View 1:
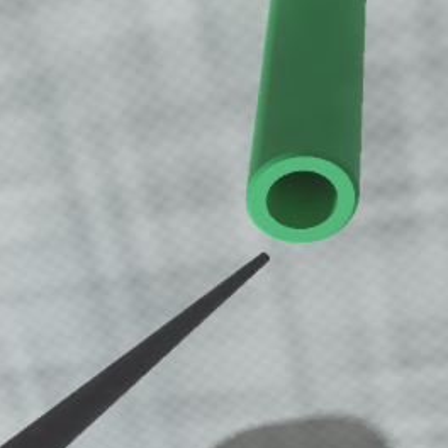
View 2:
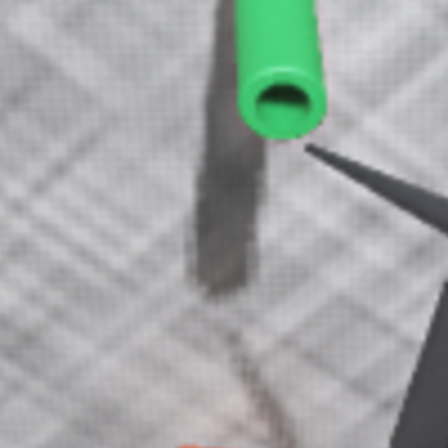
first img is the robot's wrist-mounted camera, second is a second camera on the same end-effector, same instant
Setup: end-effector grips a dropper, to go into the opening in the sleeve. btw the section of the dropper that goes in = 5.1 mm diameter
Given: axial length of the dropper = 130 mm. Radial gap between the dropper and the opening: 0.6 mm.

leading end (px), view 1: [264, 257]
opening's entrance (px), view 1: [301, 200]
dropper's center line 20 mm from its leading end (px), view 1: [126, 371]
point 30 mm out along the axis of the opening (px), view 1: [286, 387]
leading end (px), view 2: [308, 147]
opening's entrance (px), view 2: [283, 106]
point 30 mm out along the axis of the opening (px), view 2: [299, 280]
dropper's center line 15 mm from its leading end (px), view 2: [377, 182]
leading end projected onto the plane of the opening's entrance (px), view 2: [303, 94]
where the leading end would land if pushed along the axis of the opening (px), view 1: [270, 199]

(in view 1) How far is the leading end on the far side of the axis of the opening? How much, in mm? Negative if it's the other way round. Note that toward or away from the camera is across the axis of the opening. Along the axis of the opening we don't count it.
0.0

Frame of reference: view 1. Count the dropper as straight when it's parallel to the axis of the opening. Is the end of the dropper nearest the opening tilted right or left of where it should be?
right

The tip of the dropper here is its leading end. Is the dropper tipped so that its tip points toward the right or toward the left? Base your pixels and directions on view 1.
Its tip points toward the right.

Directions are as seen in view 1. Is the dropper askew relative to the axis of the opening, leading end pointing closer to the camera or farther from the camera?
closer

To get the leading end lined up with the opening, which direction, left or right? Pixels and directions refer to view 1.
right

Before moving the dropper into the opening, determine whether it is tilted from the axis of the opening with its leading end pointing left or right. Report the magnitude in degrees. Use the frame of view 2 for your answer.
25° left
